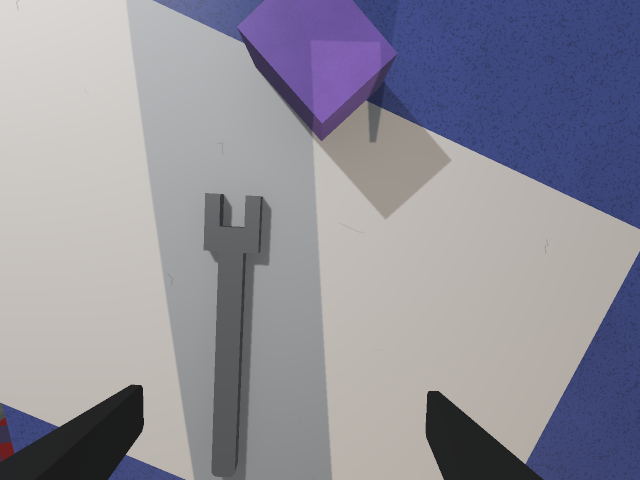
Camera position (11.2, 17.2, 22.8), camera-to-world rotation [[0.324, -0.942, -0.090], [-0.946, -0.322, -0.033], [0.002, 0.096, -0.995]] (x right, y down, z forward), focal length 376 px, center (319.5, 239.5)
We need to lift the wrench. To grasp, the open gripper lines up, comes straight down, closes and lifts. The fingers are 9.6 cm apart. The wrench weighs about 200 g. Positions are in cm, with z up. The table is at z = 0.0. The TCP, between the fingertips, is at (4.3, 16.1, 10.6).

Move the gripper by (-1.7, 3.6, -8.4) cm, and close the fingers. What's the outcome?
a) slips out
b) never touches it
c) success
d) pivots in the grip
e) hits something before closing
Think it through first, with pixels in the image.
Open fingertips: (142, 333) and (312, 337)
Their height above the table: 2.3 cm
Way in: clear.
Between the pads: nothing. They close 1.4 cm short of it.
Answer: b

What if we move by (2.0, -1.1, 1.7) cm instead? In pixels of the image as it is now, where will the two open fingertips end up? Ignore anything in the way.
(170, 388) and (502, 395)

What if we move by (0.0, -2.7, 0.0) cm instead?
(218, 430) and (499, 436)

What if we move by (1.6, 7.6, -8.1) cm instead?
(87, 256) and (264, 260)
